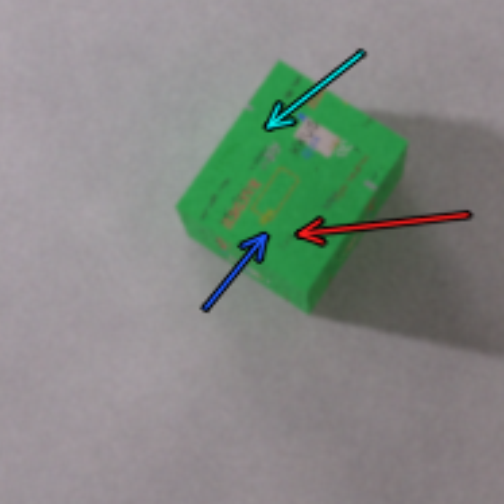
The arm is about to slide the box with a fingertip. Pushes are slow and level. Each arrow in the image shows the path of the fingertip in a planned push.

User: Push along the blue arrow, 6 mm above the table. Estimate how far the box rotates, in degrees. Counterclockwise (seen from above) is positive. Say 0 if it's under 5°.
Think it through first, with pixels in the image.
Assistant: The push goes from (205, 308) to (264, 236).
In the image, it goes mostly up.
The center of mass is at (294, 190). Projected to the push's height, it's at (295, 202).
The push's line passes through the center of mass.
Pushing up, through the center of mass, slides it with almost no turn.
Answer: 0
